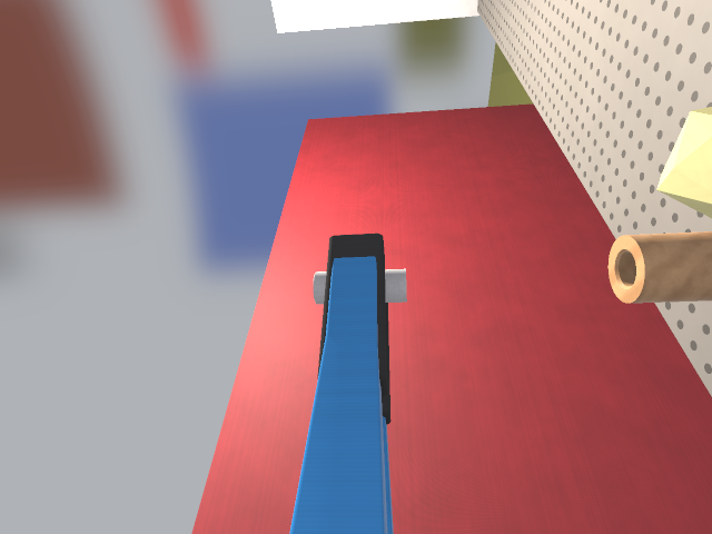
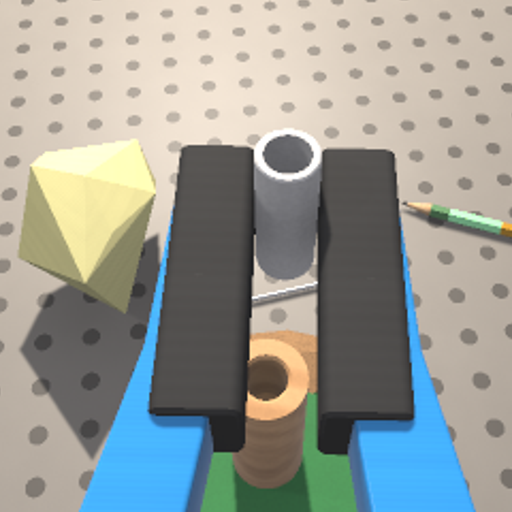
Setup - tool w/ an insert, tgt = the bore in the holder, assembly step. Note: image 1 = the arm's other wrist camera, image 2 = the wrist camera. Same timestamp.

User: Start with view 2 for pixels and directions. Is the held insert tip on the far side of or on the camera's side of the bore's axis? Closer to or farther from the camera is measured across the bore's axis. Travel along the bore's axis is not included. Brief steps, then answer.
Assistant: View 2: leading end at x=285, y=254, bore at x=266, y=378
View 1: leading end at x=406, y=285, bore at x=625, y=269
Let g be the gap along the axis, d the offset away from view 2's camera, and s the offset to the right in view 2
s ≈ 3.4 mm
In view 2 it looks 18.4 mm out along the axis: 0.39 g + 0.92 d - 0.02 s = 18.4
In view 1 it looks 50.5 mm out along the axis: 0.89 g + 0.28 d - 0.36 s = 50.5
Solving: g = 59.8 mm, d = -5.3 mm
Answer: Camera's side

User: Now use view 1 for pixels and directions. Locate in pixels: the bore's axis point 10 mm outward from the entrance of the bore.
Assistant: x=587, y=270

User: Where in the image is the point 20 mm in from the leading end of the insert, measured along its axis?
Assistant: x=333, y=287

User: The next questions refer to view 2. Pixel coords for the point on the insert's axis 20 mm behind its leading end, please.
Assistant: x=287, y=176

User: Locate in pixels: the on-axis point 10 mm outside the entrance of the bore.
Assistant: x=265, y=358

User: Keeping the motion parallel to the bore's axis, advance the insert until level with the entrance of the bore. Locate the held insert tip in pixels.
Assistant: x=281, y=401

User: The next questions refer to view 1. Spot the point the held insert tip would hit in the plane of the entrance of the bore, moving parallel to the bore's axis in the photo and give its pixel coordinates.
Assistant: x=637, y=277

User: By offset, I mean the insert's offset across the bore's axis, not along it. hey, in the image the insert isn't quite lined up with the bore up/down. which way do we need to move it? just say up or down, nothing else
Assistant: up

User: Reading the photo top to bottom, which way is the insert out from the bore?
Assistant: Toward the bottom
